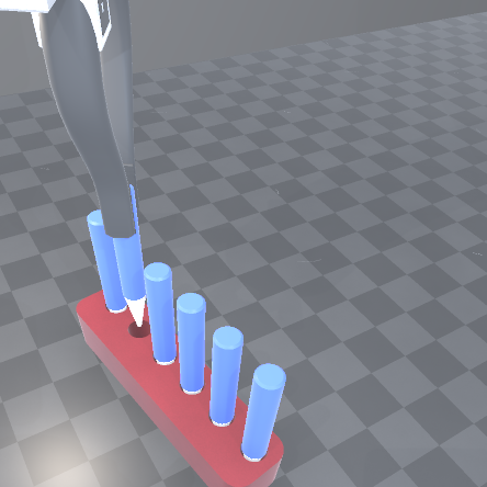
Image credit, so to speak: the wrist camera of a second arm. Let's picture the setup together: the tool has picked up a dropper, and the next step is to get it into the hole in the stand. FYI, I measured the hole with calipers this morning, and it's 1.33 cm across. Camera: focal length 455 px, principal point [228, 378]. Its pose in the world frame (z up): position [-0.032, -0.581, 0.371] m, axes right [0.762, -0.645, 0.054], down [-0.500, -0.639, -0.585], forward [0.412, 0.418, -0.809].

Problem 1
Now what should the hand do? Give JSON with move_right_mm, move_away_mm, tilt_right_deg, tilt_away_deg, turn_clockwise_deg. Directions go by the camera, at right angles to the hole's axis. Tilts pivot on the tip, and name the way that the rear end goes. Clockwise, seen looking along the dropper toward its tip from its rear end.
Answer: {"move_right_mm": 0.0, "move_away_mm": 0.0, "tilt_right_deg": 0, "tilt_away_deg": 0, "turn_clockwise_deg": 0}
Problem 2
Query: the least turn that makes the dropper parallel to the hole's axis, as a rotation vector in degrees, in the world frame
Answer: [0, 0, 0]
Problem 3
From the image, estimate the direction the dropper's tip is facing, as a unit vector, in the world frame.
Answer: [0.00, 0.00, -1.00]
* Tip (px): [139, 325]
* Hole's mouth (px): [140, 328]
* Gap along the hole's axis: 0.3 cm
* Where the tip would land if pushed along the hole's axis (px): [140, 328]
